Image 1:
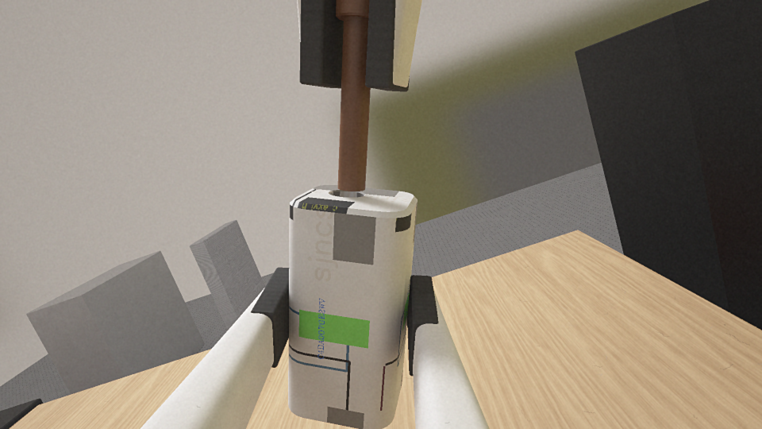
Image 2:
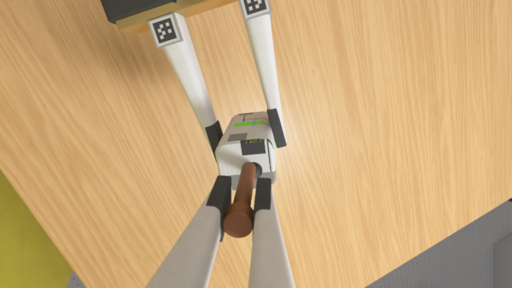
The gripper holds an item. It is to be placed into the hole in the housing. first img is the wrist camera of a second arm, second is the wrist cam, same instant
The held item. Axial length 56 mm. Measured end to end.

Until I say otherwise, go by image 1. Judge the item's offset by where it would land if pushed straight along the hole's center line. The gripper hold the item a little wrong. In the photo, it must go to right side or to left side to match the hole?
Left side

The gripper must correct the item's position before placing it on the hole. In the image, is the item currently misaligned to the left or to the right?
To the right

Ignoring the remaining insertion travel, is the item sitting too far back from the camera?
No.

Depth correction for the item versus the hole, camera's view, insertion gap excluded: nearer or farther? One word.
farther

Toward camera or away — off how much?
3.1 mm toward the camera.
